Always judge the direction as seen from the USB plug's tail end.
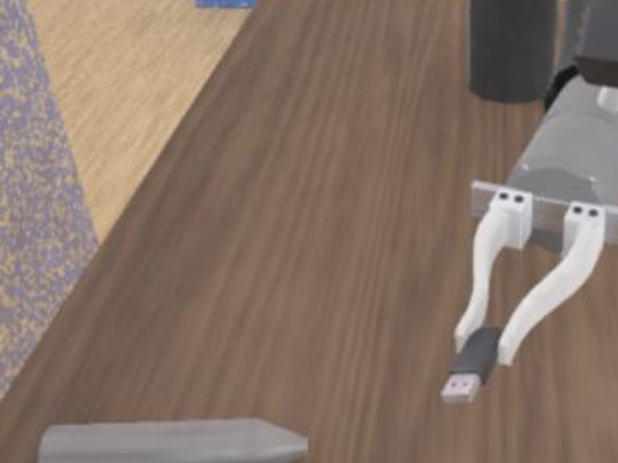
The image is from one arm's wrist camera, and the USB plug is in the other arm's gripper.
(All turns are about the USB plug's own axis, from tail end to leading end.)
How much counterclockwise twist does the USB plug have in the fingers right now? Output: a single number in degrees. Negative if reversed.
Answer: -19
